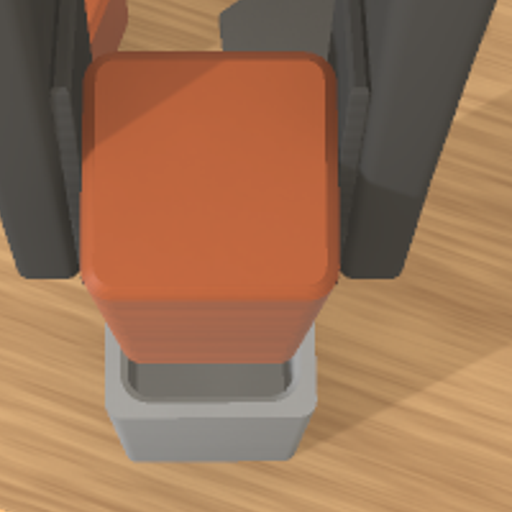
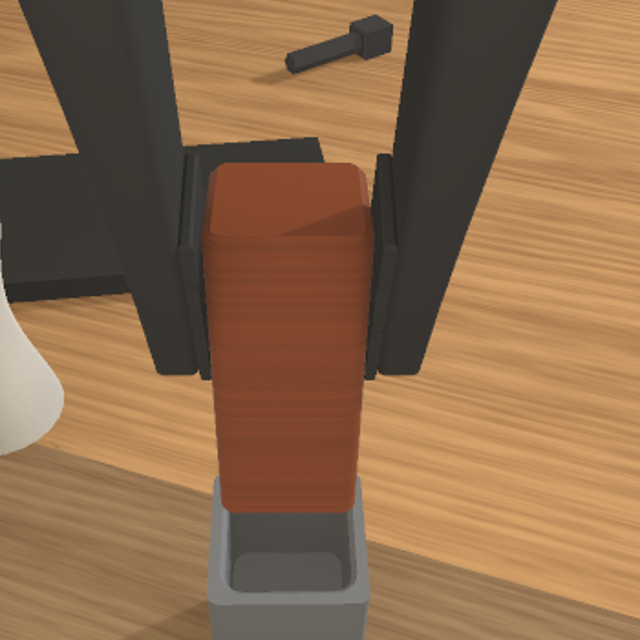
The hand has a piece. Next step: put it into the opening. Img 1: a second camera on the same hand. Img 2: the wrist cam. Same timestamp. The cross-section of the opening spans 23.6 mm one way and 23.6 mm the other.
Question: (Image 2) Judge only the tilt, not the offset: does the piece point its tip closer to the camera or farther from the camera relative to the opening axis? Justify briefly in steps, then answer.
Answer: If it were straight, the piece would be seen about 38° from end-on
It's seen about 44° from end-on
Its top leans 44 - 38 = 6° farther from the camera, so its tip points closer to the camera
=> Closer
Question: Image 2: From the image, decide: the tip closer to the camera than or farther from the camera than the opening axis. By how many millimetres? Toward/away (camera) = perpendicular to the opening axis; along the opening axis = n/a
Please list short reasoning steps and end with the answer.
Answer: Image 2: tip at [288, 468], opening at [287, 534]
Image 1: tip at [209, 277], opening at [209, 314]
Let g be the gap along the axis, d the offset away from image 2's camera, and s the offset to the right in image 2
s ≈ 0.0 mm
In image 2 it looks 11.5 mm out along the axis: 0.55 g + 0.83 d = 11.5
In image 1 it looks 4.8 mm out along the axis: 0.25 g - 0.97 d = 4.8
Solving: g = 20.4 mm, d = 0.3 mm
=> 0.3 mm farther
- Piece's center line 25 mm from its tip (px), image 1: [209, 237]
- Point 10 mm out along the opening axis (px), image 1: [209, 296]
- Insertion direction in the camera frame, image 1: [0.00, 0.26, 0.96]
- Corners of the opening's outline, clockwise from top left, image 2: [228, 485], [345, 484], [352, 588], [224, 589]
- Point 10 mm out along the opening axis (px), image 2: [287, 504]
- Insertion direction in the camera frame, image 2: [0.00, 0.68, 0.73]
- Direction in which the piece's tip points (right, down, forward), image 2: [0.00, 0.76, 0.66]
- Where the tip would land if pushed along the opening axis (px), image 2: [287, 533]
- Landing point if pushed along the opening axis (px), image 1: [209, 316]
